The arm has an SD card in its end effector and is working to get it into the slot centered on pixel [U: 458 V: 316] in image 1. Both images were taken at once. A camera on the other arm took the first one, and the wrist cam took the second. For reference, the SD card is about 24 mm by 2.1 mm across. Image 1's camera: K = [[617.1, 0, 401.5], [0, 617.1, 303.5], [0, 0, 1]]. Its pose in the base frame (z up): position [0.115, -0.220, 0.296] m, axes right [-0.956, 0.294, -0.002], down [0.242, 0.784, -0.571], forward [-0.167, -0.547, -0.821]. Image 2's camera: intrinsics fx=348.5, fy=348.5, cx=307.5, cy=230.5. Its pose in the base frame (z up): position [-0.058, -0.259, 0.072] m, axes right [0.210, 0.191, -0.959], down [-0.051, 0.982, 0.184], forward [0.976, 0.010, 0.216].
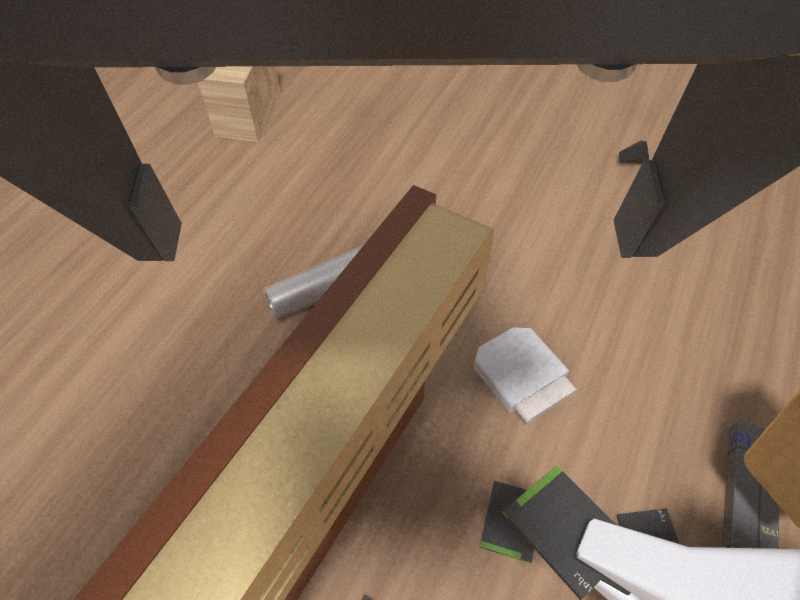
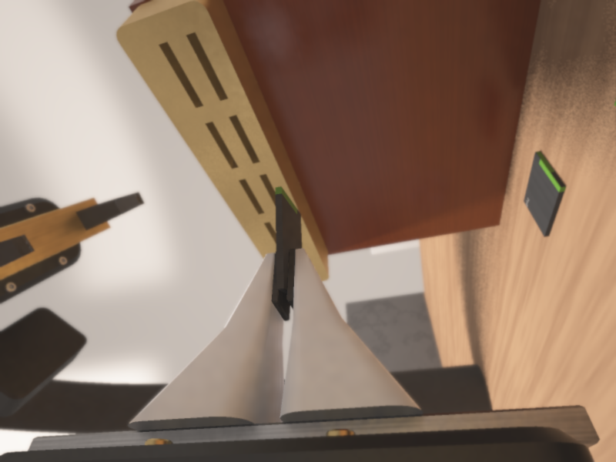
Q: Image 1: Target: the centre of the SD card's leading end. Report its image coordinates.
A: [530, 488]

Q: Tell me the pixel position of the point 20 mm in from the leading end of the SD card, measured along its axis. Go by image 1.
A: [577, 539]

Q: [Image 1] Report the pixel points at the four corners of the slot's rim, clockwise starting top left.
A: [476, 287], [475, 293], [439, 347], [440, 341]

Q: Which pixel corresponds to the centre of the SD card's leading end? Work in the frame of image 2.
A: [289, 201]

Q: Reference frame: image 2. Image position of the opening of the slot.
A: [208, 69]

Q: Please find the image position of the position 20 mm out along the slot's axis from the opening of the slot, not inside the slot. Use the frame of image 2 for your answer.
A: [197, 96]

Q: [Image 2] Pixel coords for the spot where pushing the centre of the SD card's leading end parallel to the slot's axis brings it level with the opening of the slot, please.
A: [292, 127]

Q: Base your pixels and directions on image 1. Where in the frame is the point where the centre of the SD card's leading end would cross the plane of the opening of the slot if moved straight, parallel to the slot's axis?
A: [408, 421]

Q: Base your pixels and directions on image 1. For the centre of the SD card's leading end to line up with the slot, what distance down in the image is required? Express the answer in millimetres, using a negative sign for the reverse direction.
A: -39.0

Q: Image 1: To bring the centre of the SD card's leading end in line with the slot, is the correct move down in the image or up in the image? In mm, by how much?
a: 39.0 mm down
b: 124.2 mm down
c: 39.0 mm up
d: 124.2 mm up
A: c

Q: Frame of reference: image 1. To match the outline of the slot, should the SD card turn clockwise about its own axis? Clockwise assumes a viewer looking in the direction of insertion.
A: no

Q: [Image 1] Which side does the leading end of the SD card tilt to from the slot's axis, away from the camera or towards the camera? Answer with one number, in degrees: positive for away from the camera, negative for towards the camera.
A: 13

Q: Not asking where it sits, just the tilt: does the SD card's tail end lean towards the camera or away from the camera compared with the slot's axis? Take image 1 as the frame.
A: towards

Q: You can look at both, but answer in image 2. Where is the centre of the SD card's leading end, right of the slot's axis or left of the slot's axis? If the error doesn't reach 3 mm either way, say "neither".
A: right
